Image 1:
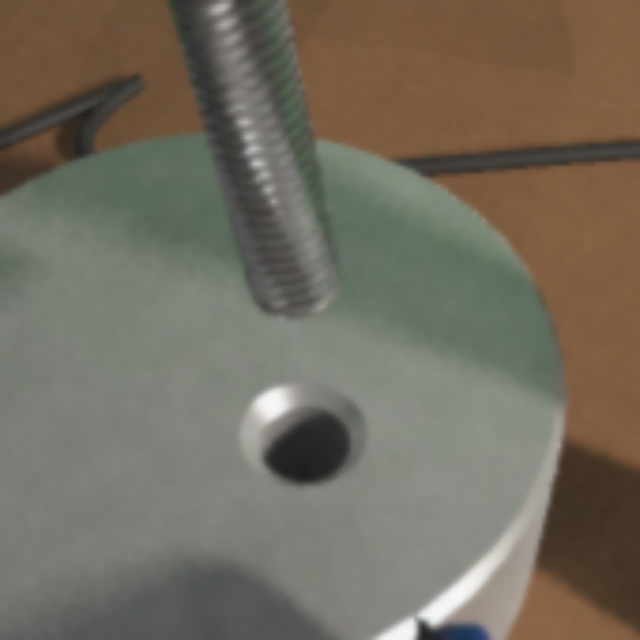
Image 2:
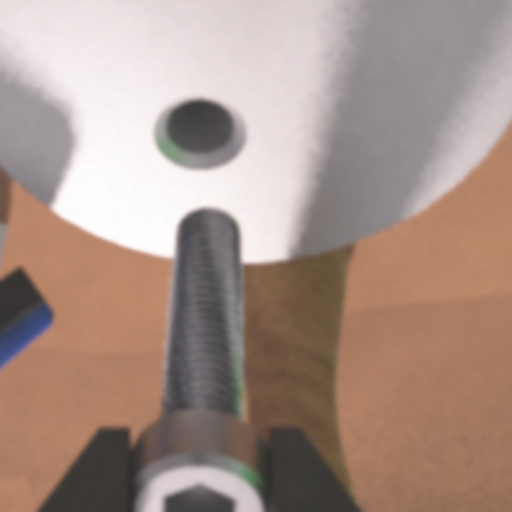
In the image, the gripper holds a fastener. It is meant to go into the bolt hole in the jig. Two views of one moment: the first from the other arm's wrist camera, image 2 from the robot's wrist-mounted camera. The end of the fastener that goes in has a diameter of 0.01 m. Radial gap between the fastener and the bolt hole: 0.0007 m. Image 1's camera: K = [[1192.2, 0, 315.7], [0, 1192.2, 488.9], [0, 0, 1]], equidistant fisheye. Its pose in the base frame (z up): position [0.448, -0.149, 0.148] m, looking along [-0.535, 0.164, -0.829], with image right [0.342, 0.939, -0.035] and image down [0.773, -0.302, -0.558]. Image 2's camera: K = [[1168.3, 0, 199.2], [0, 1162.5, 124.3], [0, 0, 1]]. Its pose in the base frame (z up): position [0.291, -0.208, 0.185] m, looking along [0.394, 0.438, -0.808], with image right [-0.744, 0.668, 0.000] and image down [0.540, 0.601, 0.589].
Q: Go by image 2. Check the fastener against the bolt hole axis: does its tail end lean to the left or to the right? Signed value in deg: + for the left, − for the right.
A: 1
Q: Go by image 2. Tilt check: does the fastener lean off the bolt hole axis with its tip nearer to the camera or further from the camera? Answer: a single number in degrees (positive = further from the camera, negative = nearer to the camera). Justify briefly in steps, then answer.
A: If it were straight, the fastener would be seen about 41° from end-on
It's seen about 34° from end-on
Its tail end leans 41 - 34 = 7° nearer to the camera, so its tip points further from the camera
So: 7
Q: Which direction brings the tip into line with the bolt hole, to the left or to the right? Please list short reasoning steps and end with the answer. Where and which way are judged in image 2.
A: Tip at [208, 232], bolt hole at [200, 134]
Gap along the axis ≈ 24.2 mm
Pushed straight in, it lands at [207, 133]
Its miss has a component of 7.2 px to the right
Scale that way ≈ 6.18 px/mm
Offset = 7.2 / 6.18 = 1.2 mm
So: left
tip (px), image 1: [297, 287]
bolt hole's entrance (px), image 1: [303, 433]
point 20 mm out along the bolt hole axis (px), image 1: [295, 322]
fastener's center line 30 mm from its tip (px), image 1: [239, 52]
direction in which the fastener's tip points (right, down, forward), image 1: [0.16, 0.57, 0.81]
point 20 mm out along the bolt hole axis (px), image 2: [200, 214]
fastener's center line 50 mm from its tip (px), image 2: [199, 494]
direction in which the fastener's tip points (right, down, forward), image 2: [0.03, -0.49, 0.87]
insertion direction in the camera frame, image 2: [0.00, -0.59, 0.81]
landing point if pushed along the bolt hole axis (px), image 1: [306, 426]
